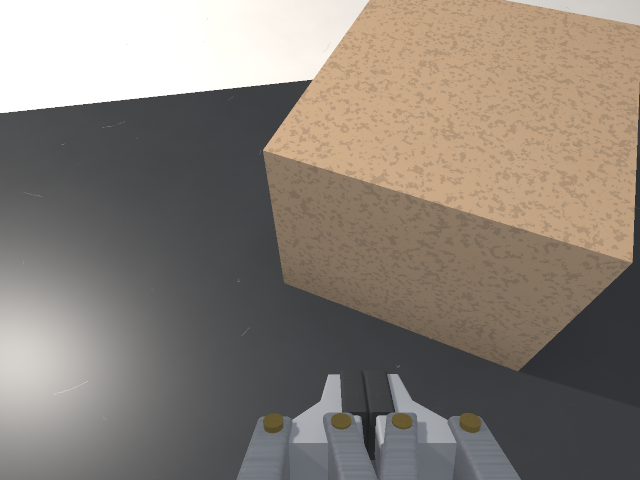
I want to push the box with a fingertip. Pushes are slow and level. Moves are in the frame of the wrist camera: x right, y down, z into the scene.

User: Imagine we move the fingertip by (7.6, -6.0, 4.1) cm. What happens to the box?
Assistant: It slides, and turns counterclockwise by about 25° (seen from above).

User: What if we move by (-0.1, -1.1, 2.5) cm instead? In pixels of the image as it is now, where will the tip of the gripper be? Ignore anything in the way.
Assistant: (352, 332)

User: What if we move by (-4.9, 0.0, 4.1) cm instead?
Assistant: (217, 354)

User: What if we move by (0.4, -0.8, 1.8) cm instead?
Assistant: (368, 347)

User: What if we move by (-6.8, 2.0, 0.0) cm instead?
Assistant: (111, 467)

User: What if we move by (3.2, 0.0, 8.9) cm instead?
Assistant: (411, 328)

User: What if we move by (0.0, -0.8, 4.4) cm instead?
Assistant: (351, 332)

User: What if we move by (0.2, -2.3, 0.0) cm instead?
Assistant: (368, 309)
